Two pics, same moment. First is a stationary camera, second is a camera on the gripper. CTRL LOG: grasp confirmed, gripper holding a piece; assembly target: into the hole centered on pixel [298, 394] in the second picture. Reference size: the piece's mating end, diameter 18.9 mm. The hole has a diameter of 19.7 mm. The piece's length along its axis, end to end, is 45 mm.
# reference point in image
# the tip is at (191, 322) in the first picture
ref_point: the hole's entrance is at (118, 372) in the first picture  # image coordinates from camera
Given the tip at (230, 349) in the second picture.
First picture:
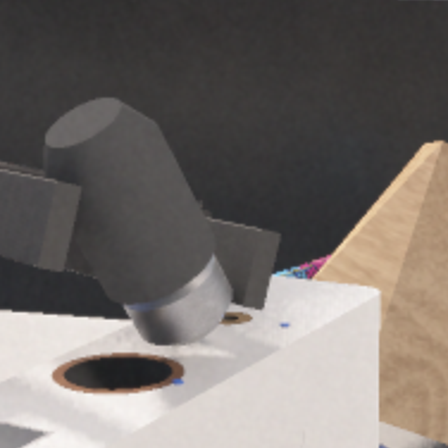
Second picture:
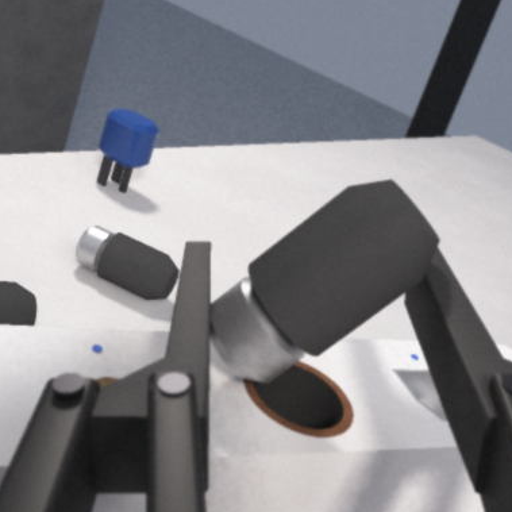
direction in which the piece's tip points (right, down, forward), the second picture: [-0.75, 0.62, 0.23]

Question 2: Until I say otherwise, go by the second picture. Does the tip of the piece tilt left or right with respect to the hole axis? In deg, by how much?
28° left

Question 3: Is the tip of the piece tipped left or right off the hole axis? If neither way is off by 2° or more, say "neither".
left
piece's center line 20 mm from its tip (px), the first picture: (145, 238)
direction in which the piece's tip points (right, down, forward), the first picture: [0.44, 0.75, 0.49]
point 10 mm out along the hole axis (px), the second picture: (316, 355)
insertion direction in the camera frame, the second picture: [-0.33, 0.87, 0.37]
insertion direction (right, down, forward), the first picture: [0.04, 0.97, 0.25]
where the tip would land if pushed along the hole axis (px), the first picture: (192, 353)

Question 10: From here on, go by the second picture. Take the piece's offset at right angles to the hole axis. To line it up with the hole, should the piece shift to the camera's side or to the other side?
the other side

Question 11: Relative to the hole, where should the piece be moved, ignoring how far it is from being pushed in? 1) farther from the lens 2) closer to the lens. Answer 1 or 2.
1

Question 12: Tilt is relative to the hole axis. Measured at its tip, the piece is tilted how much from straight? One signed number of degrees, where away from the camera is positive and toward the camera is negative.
-11°
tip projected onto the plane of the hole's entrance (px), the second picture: (220, 374)
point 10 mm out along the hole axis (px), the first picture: (115, 319)

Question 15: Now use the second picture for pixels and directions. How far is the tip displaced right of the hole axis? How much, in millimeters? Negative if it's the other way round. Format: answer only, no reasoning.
-15.9
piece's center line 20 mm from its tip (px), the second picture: (309, 290)
